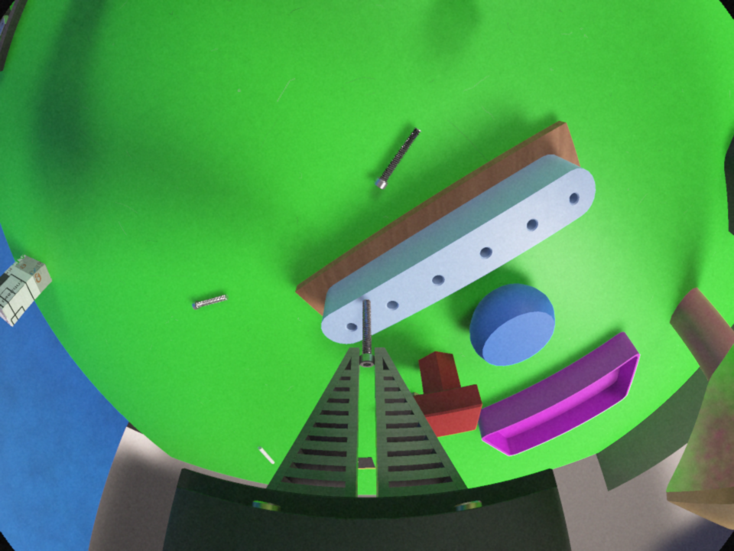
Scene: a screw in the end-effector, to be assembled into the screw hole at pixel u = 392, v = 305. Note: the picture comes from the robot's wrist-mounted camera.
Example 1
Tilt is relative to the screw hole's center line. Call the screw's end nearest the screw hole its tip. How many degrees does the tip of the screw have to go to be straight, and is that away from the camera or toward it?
10°, away from the camera
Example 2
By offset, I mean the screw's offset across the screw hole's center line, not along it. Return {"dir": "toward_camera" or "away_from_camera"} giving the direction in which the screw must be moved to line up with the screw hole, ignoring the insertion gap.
{"dir": "away_from_camera"}
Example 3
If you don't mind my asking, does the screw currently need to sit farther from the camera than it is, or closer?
farther
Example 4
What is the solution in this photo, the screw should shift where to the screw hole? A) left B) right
B
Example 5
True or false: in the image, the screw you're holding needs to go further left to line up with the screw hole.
False
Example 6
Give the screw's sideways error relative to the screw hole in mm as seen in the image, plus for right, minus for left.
-8.9 mm
